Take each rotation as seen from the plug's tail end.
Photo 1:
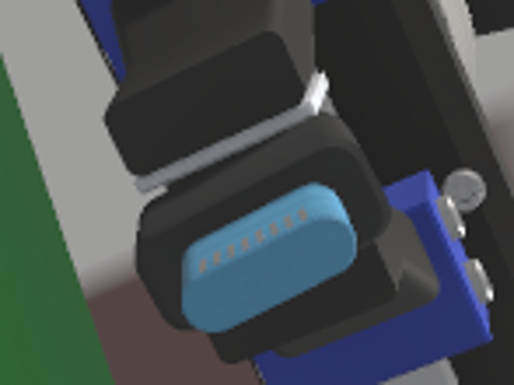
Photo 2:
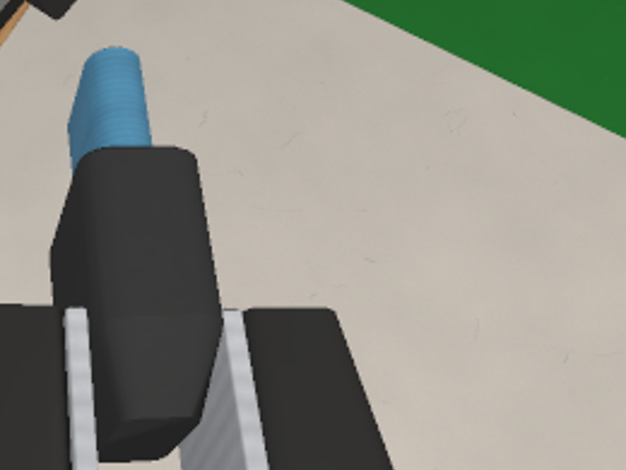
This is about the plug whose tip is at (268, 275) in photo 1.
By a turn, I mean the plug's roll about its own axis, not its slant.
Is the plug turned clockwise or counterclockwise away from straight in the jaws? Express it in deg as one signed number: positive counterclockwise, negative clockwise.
-3
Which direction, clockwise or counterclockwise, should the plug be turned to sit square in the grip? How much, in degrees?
3° counterclockwise
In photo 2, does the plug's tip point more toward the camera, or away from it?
Away
